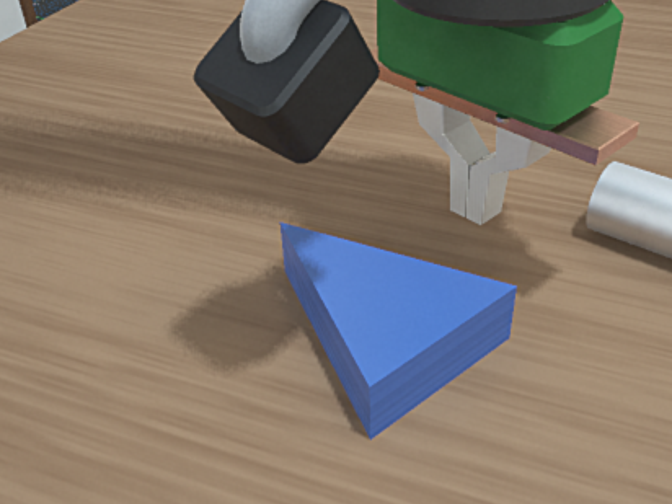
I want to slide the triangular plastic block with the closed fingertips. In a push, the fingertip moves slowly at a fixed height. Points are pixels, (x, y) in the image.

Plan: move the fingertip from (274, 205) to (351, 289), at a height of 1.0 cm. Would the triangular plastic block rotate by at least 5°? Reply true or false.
true
